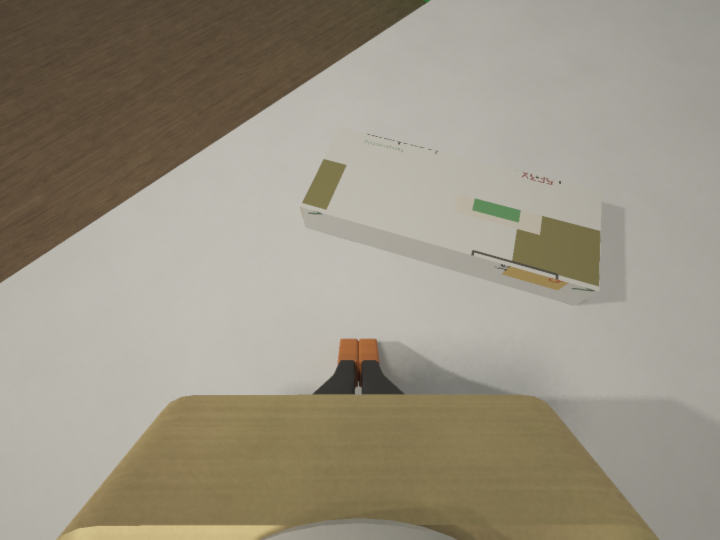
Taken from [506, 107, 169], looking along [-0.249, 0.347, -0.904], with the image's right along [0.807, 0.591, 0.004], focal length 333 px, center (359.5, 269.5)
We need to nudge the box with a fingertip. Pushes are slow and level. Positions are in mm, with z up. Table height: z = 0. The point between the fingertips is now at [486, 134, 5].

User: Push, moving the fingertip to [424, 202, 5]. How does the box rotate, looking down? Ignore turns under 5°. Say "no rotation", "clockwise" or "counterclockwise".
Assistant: clockwise

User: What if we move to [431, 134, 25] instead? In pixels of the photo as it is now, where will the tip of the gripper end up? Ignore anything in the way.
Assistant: [265, 272]

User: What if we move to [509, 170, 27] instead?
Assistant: [447, 307]
